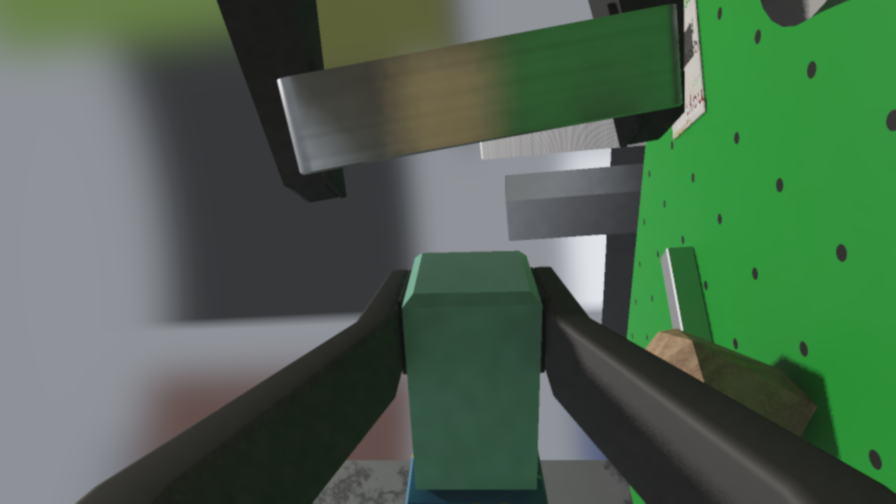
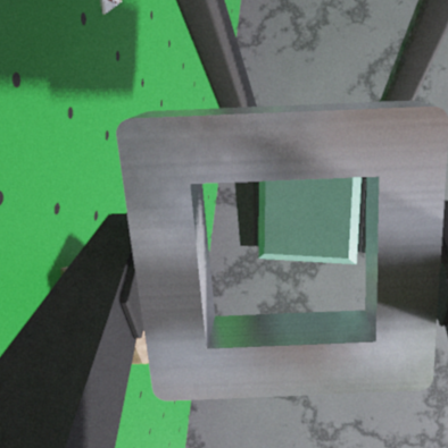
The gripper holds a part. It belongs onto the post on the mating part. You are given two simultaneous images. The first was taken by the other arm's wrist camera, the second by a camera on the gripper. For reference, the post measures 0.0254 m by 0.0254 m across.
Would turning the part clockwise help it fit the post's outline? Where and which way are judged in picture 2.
Yes.

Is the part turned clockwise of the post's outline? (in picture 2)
No.
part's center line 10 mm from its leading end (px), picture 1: (468, 80)
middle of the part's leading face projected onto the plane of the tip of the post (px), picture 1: (479, 269)

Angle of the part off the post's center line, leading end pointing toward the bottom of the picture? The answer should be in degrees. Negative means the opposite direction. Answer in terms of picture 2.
-5.5

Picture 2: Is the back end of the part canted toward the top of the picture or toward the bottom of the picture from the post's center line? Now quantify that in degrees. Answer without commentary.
down, 5.5 degrees
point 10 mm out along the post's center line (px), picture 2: (303, 223)
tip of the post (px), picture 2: (307, 214)
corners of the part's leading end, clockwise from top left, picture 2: (135, 111), (427, 99), (415, 353), (167, 363)
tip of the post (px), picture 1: (470, 270)
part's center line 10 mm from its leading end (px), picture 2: (288, 261)

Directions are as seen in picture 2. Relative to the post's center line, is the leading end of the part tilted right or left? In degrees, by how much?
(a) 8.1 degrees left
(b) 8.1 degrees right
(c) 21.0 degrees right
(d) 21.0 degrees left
a

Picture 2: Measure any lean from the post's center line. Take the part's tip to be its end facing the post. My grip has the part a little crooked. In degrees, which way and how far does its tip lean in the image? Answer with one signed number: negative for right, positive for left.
8.1°
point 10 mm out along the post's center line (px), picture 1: (469, 223)
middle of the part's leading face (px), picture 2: (287, 242)
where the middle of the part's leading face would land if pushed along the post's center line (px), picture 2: (300, 216)
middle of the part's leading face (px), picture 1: (477, 135)
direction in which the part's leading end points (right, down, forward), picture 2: [-0.01, -0.31, 0.95]
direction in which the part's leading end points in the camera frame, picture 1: [0.18, 0.95, 0.25]
